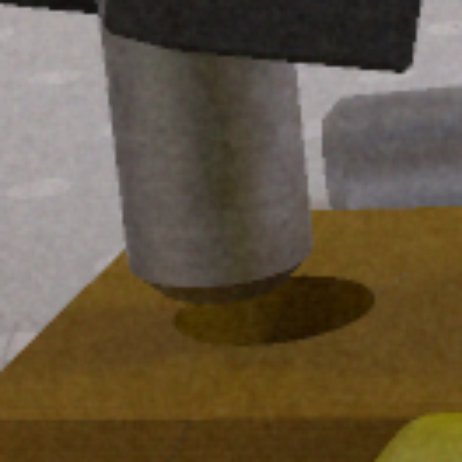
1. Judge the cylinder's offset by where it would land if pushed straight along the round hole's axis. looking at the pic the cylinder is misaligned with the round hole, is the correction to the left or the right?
to the right
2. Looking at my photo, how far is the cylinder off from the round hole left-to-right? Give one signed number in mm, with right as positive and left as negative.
-3.2 mm
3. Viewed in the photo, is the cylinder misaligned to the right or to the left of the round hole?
Left
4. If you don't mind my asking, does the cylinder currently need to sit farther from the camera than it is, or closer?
farther
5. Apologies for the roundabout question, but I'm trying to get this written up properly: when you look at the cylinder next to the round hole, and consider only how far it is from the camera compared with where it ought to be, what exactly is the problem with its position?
It's too close to the camera
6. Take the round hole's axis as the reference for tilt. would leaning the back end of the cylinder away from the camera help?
yes
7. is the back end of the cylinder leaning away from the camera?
no
